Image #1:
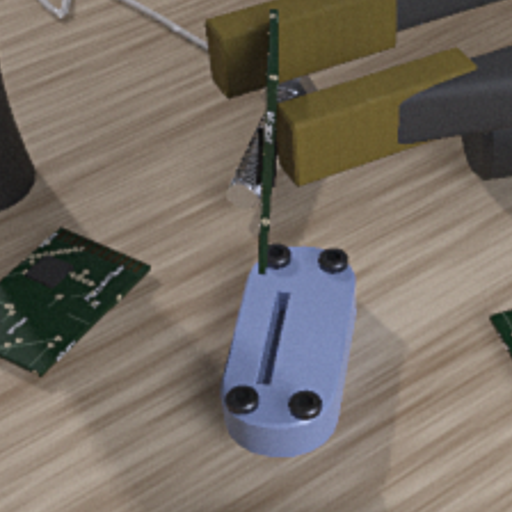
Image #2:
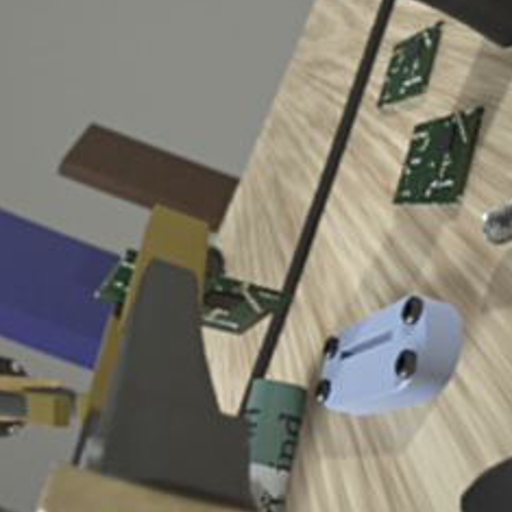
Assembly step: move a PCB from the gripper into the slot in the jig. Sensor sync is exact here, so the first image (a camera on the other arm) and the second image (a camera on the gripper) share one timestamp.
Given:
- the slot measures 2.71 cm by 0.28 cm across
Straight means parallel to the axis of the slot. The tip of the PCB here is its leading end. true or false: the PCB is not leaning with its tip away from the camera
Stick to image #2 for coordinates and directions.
false
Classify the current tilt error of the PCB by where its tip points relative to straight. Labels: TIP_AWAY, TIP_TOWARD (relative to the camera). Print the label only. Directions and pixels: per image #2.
TIP_AWAY
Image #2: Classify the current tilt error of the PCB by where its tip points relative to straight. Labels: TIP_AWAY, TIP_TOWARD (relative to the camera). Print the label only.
TIP_AWAY
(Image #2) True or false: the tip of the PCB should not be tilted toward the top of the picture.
True
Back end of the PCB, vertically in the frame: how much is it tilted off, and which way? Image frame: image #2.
3°, down
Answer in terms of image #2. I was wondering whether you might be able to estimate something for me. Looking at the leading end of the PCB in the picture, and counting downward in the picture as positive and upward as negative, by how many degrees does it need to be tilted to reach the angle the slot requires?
+3°
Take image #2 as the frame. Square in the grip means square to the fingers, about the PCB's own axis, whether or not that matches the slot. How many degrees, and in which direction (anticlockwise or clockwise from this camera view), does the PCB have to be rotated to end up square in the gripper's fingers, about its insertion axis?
26°, anticlockwise
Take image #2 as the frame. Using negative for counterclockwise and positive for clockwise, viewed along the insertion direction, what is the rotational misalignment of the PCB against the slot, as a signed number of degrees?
-9°
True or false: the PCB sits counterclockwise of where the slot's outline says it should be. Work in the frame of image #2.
True.
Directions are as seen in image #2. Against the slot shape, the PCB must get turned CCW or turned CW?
CW
